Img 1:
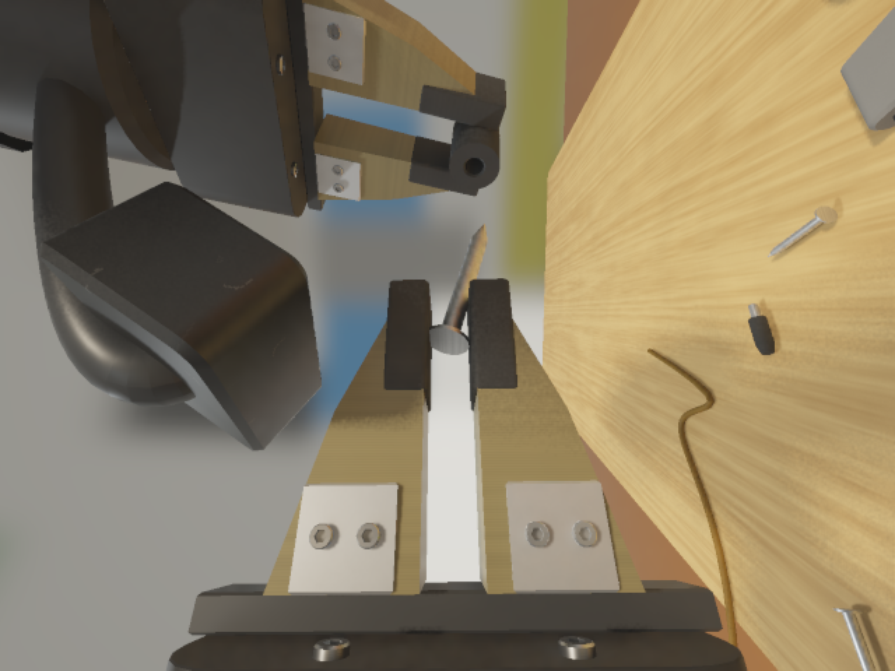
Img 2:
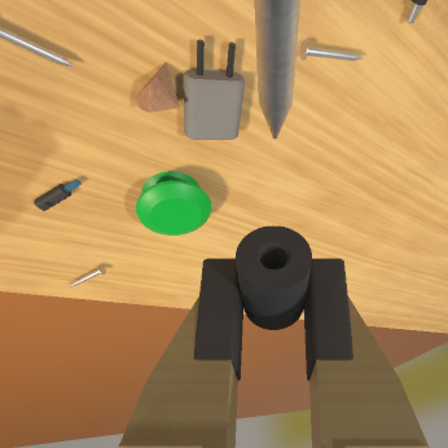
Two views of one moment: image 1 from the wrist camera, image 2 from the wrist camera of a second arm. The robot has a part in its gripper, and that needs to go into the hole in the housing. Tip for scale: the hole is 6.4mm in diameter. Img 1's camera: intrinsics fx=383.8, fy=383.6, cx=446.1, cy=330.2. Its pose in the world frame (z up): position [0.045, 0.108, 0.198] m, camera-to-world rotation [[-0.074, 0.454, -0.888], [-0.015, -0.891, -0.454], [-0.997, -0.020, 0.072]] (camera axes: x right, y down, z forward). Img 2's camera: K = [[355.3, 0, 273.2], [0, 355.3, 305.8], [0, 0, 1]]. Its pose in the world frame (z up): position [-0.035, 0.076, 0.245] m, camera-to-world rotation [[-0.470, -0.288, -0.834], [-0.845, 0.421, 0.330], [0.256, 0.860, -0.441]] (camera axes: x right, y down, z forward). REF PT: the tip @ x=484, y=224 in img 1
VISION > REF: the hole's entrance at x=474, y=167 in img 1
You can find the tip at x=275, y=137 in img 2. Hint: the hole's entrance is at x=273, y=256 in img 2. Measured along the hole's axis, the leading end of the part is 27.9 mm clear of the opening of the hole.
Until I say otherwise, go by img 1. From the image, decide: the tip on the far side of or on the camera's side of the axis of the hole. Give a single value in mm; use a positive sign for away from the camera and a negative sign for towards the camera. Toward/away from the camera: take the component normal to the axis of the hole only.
1.1
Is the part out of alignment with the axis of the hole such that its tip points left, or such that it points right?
Right
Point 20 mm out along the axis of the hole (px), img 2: x=274, y=191
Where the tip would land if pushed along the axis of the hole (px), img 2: x=274, y=241
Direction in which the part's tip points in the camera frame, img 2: [-0.01, 0.27, 0.96]
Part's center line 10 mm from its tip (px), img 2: x=276, y=83
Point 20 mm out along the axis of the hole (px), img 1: x=472, y=205
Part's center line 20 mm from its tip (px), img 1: x=469, y=270
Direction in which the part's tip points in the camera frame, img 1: [0.26, -0.78, 0.57]
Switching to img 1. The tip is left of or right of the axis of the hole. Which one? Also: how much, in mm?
3.8 mm right
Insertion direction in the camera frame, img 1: [0.07, -0.83, 0.56]
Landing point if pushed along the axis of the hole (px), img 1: x=485, y=170
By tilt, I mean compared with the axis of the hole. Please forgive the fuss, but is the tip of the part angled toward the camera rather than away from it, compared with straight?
No
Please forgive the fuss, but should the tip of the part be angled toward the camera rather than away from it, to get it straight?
Yes
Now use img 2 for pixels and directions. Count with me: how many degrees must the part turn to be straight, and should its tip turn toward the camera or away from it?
11 degrees, toward the camera.
